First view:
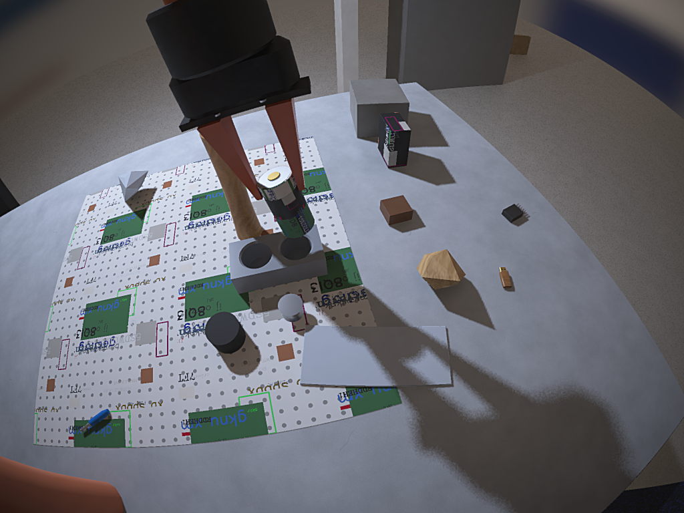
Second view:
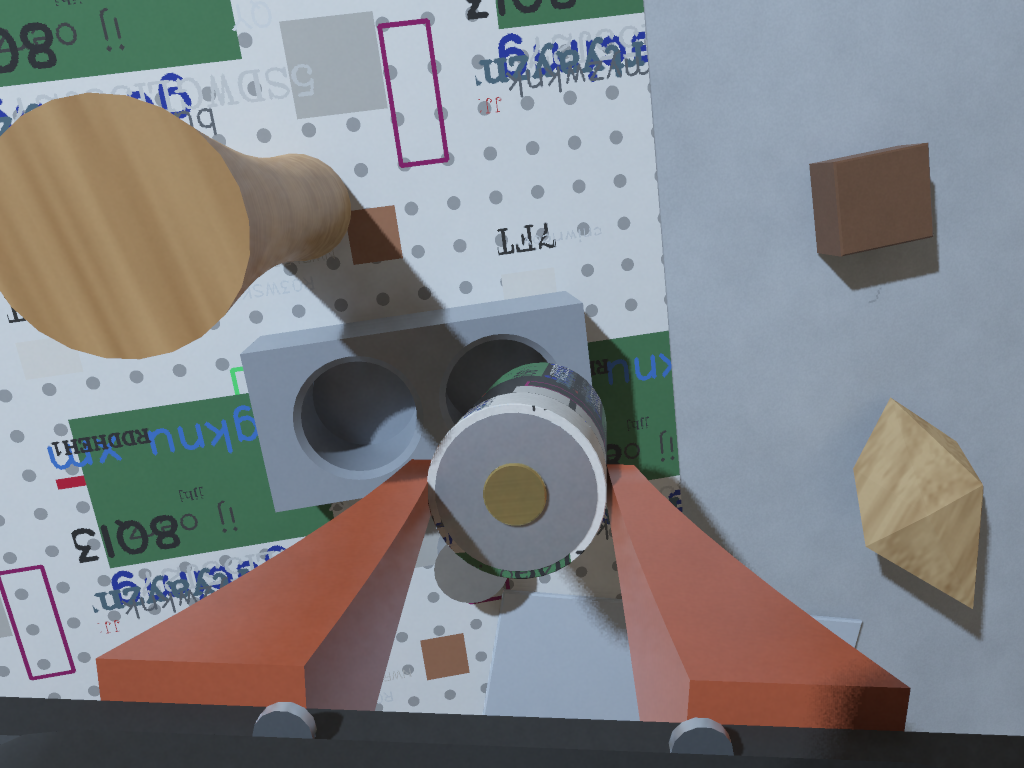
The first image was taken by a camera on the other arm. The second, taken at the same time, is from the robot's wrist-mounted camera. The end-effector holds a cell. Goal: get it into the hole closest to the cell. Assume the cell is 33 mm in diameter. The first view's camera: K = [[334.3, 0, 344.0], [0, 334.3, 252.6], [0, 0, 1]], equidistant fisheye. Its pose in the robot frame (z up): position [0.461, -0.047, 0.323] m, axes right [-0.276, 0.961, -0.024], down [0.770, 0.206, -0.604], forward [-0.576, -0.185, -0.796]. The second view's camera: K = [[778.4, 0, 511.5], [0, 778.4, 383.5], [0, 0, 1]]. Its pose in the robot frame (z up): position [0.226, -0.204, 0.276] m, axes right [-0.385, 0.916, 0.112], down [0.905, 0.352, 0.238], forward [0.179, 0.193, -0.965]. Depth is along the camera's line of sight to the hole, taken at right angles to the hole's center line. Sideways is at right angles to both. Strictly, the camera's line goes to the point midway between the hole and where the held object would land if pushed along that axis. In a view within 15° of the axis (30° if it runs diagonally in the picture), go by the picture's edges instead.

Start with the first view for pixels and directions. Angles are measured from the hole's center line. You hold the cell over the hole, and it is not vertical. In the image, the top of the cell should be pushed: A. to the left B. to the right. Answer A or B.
B

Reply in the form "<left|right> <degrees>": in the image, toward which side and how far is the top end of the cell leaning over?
left 12

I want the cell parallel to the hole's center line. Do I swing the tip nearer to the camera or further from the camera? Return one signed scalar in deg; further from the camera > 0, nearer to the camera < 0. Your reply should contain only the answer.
7

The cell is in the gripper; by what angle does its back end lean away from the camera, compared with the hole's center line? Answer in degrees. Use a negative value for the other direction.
7
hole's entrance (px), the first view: (295, 245)
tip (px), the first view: (298, 225)
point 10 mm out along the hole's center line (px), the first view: (294, 239)
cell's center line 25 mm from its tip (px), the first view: (289, 206)
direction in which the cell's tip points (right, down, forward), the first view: [0.26, 0.63, 0.73]
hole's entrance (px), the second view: (502, 396)
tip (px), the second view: (542, 425)
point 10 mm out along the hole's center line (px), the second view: (506, 405)
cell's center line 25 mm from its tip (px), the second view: (533, 447)
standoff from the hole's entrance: 30.4 mm
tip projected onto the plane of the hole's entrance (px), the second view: (526, 395)
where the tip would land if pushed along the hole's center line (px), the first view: (302, 245)
